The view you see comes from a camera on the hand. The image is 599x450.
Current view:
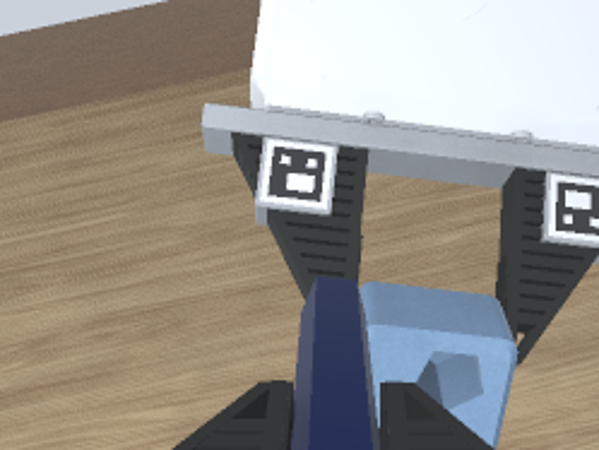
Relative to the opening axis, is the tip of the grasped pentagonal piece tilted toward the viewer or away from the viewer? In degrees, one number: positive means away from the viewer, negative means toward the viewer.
6
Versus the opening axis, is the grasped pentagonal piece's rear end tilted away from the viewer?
no
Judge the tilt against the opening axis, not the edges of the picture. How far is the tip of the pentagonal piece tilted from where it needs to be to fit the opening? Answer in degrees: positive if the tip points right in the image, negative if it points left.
-2°
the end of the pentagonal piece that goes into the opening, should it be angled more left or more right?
right
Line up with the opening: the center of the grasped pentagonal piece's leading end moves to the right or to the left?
right
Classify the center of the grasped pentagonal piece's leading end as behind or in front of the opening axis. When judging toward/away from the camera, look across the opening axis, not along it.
in front
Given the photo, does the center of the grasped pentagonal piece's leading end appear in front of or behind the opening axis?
in front
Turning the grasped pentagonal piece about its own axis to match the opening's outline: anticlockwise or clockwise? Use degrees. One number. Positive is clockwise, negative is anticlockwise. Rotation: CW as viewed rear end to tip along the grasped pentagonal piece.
2
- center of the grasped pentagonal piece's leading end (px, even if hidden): [334, 303]
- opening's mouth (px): [450, 379]
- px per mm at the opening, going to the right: 4.9
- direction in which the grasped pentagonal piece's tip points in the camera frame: [-0.02, -0.28, 0.96]
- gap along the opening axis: 3.8 mm
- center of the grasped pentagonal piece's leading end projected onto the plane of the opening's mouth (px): [334, 295]
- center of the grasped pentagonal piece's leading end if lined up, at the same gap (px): [452, 389]
